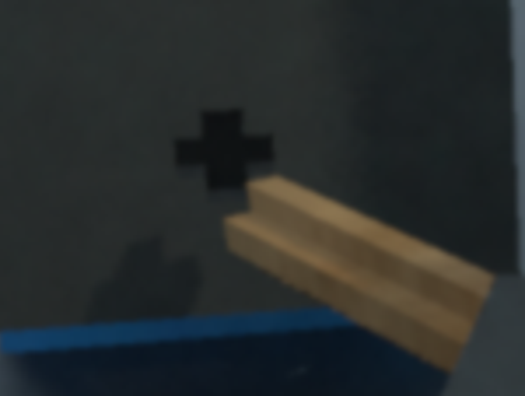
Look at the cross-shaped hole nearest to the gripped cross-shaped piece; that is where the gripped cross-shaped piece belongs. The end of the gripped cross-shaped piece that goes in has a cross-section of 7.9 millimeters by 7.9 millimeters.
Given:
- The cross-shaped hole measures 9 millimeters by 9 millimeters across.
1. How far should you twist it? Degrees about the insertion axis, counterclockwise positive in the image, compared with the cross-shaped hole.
-4.9
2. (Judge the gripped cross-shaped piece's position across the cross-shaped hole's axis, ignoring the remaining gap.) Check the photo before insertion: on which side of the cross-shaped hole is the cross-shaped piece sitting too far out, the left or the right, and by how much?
The right, 3.0 mm
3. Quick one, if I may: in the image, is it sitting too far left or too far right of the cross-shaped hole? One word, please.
right
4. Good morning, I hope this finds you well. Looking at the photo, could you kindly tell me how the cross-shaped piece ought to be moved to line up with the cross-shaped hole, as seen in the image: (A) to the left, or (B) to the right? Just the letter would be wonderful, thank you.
A
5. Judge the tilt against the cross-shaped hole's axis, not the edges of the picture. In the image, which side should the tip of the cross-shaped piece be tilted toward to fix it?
Right
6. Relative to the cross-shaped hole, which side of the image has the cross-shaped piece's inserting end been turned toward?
Left
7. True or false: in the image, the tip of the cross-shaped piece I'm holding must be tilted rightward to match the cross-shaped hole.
True
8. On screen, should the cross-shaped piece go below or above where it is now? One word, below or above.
above
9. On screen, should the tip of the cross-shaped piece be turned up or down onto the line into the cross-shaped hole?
up
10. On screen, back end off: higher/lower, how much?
Higher, 2.1°
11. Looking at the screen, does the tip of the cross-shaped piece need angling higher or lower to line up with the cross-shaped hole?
Higher
